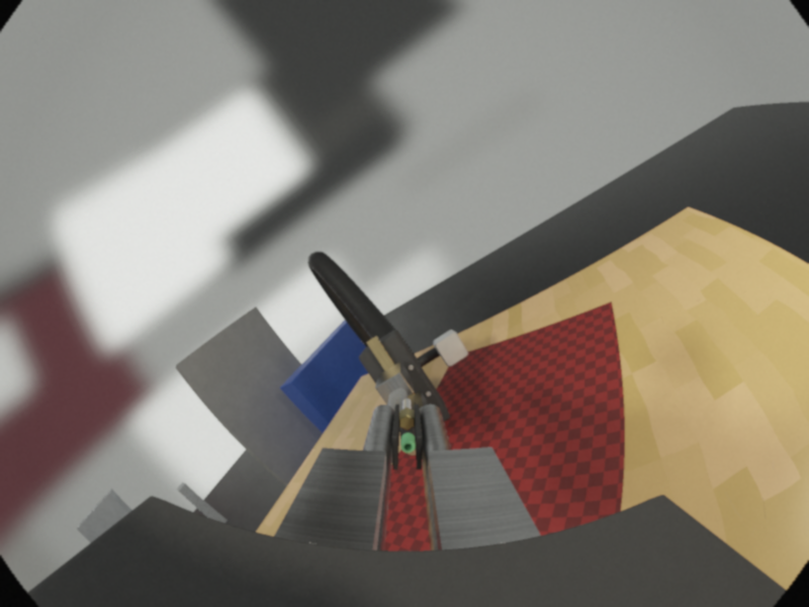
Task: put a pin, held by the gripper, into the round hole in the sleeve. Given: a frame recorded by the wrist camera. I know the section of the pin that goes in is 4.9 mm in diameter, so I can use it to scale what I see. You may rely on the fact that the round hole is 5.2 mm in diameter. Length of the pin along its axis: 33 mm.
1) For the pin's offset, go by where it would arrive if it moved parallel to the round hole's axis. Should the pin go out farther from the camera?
Yes
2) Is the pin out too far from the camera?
No
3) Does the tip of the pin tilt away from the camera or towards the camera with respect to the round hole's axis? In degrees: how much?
away, 0.1°
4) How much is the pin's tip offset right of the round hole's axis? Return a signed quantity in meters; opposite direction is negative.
-0.0005
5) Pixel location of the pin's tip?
(406, 402)
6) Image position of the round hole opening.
(408, 447)
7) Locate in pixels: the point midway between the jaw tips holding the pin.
(407, 418)
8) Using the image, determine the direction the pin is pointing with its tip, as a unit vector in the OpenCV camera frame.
[0.00, 0.04, 1.00]
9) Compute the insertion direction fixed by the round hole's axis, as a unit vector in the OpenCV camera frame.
[0.00, 0.04, 1.00]
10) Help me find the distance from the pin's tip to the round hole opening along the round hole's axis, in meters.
0.0005 m
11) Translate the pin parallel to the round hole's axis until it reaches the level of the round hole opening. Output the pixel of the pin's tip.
(406, 402)
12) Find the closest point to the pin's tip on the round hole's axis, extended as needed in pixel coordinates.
(408, 447)
